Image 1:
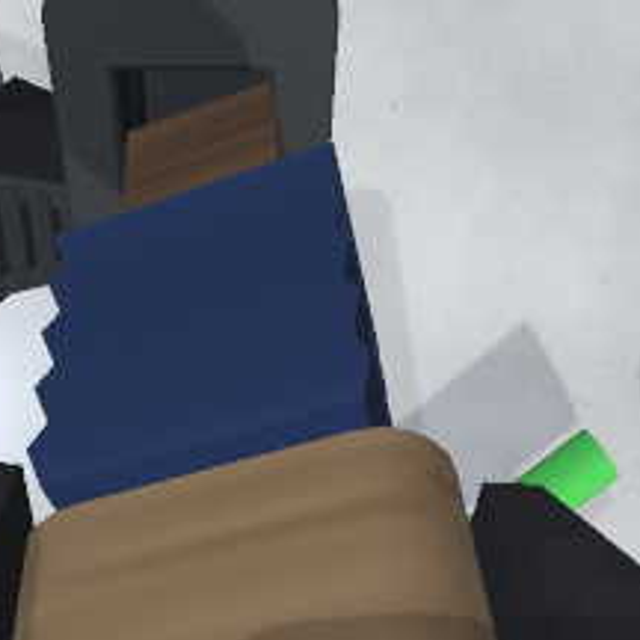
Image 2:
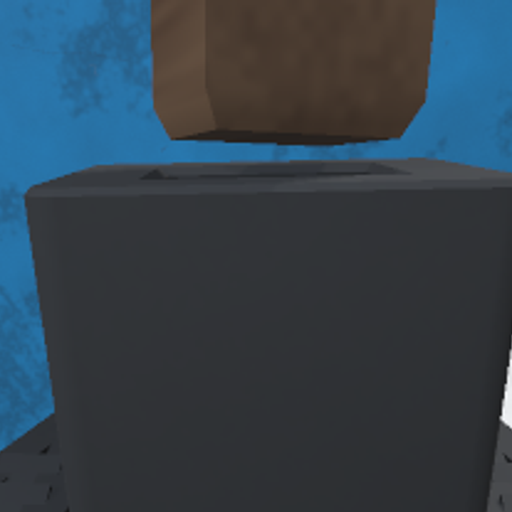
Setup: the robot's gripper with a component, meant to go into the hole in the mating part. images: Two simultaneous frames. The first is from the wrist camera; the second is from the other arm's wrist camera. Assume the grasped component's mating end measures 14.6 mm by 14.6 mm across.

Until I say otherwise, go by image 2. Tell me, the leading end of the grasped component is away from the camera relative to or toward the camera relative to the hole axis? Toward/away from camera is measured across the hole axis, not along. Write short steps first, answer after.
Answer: Image 2: tip at (277, 139), hole at (270, 169)
Image 1: tip at (220, 169), hole at (194, 154)
Let g be the gap along the axis, d the offset away from image 2's camera, and s the offset to the right in image 2
s ≈ 0.5 mm
In image 2 it looks 1.9 mm out along the axis: 1.0 g + 0.05 d = 1.9
In image 1 it looks 2.8 mm across the axis (right is positive): 0.99 d + 0.13 s = 2.8
Solving: g = 1.8 mm, d = 2.8 mm
=> away
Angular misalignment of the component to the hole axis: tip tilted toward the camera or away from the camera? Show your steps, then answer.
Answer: If it were straight, the component would be seen about 89° from end-on
It's seen about 93° from end-on
Its rear end leans 93 - 89 = 4° away from the camera, so its tip points toward the camera
=> toward
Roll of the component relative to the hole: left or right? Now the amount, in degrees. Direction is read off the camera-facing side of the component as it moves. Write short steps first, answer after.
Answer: Across its tip, its midline runs from (191, 135) to (359, 143)
Matched to the hole, that would run from (188, 136) to (366, 141)
So it's rolled about 17° right
=> right, 17°
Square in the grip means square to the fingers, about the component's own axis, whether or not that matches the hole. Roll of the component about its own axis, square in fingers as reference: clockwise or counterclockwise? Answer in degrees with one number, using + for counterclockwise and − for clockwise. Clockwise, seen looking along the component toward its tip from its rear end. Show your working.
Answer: Across its tip, its midline runs from (191, 135) to (359, 143)
Square in the fingers, that would run from (188, 136) to (367, 141)
So it's rolled about 19° counterclockwise
=> +19
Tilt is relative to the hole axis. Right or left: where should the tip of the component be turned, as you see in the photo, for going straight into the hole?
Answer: right
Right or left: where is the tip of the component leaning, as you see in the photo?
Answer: left
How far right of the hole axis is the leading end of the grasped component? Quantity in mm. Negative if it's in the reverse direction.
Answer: +0.5
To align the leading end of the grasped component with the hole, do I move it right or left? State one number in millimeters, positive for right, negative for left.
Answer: -0.5
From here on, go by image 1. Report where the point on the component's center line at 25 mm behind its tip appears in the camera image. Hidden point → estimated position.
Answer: (226, 314)
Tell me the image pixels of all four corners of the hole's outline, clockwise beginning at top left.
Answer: (114, 72), (268, 73), (265, 227), (129, 225)
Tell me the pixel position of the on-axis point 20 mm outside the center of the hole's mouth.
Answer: (181, 255)
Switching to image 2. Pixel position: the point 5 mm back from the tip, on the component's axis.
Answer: (281, 54)
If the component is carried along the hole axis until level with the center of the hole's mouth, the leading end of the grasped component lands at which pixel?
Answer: (277, 167)
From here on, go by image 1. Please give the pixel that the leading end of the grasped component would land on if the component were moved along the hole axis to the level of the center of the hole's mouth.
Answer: (220, 161)
